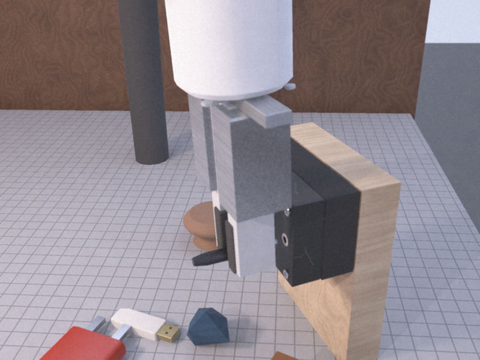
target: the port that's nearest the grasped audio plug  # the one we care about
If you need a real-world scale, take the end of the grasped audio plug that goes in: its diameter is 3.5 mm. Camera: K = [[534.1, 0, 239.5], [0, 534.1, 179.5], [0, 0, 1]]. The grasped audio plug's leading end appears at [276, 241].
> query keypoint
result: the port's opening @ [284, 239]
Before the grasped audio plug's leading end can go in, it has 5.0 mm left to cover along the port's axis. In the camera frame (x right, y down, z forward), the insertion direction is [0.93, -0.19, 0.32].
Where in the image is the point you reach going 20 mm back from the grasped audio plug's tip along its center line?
[242, 250]

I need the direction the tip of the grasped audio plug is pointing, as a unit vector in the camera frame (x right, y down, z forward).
[0.93, -0.19, 0.32]

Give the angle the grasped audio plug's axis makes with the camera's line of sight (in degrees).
69°

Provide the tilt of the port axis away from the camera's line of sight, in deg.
68°

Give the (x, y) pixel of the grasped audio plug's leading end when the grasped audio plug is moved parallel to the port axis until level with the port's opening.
[284, 239]

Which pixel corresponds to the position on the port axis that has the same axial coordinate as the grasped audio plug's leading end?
[276, 241]

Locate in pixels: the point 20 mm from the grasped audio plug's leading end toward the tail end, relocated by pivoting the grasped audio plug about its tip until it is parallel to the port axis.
[242, 250]

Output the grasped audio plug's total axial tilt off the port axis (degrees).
0°

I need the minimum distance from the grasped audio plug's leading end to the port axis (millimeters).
0.0 mm
